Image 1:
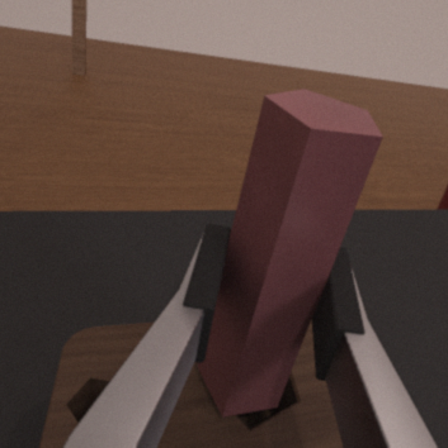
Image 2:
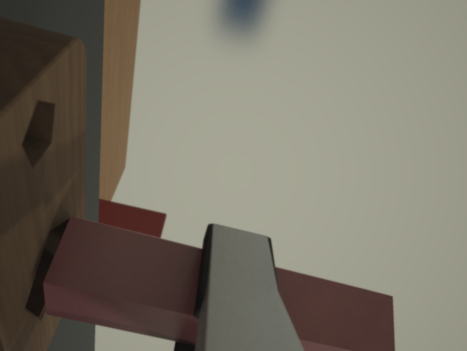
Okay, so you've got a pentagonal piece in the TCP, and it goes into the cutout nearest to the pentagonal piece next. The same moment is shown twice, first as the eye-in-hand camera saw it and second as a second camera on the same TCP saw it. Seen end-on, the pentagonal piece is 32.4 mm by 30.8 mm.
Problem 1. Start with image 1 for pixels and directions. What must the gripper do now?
Tilt the pentagonal piece's back end 2° left, pivoting on its tip. Twist it 16° counterclockwise, as seen from its back end. Move the pentagonal piece 5.4 mm right and 2.8 mm to the far side. Then slide it straight in.
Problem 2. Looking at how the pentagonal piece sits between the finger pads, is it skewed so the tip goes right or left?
left
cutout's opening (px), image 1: (255, 378)
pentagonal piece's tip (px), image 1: (242, 374)
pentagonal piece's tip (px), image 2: (64, 259)
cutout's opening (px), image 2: (52, 267)
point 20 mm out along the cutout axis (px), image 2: (113, 279)
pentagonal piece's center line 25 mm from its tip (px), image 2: (141, 277)
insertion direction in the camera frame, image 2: [-0.96, -0.24, -0.13]
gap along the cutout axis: 3.9 mm
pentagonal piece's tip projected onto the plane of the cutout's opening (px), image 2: (51, 257)
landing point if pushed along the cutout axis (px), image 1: (240, 381)
